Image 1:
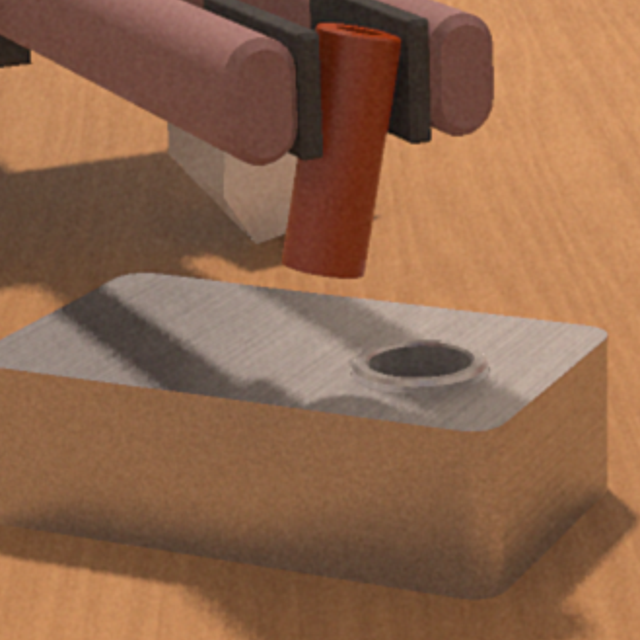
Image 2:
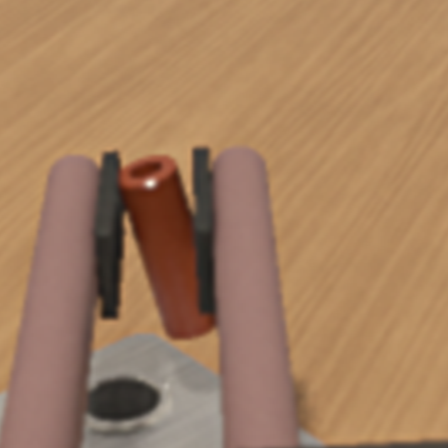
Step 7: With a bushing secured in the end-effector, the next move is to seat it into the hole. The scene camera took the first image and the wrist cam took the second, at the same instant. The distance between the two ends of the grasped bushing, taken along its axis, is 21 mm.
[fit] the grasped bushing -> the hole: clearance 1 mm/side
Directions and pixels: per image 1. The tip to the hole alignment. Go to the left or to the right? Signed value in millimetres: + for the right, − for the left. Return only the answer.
8.3
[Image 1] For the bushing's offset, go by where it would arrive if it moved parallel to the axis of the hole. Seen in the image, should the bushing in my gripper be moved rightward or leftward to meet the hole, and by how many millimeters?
Rightward, 8.3 mm
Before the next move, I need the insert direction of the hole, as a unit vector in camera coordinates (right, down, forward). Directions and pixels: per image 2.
[0.04, 0.94, 0.35]
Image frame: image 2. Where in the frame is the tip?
(193, 322)
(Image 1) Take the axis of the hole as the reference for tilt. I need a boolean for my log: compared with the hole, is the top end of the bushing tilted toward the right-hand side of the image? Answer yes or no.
yes
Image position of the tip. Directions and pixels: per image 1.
(323, 268)
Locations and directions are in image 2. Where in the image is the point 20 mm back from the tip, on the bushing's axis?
(147, 175)
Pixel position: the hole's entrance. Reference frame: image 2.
(121, 398)
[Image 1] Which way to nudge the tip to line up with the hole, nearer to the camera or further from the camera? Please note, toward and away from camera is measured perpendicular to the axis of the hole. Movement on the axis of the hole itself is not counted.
further
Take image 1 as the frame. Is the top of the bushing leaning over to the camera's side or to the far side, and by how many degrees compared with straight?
To the far side, 6 degrees.
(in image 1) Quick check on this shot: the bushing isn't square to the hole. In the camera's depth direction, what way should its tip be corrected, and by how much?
Away from the camera, 6°
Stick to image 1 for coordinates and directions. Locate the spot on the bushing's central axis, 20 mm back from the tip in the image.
(358, 39)
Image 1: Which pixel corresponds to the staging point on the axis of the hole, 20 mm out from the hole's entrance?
(414, 142)
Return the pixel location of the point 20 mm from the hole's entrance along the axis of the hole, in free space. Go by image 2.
(109, 250)
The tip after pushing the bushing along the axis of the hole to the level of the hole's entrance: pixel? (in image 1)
(327, 377)
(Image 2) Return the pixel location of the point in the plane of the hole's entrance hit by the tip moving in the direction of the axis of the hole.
(197, 394)
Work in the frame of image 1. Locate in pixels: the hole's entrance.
(419, 359)
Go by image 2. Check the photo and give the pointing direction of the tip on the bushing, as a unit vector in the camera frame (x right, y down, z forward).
[0.25, 0.90, 0.36]
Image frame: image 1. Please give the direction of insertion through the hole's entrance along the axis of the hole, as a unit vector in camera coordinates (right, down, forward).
[0.00, 0.94, 0.35]
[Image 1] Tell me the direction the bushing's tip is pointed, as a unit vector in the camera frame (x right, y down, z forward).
[-0.17, 0.96, 0.22]
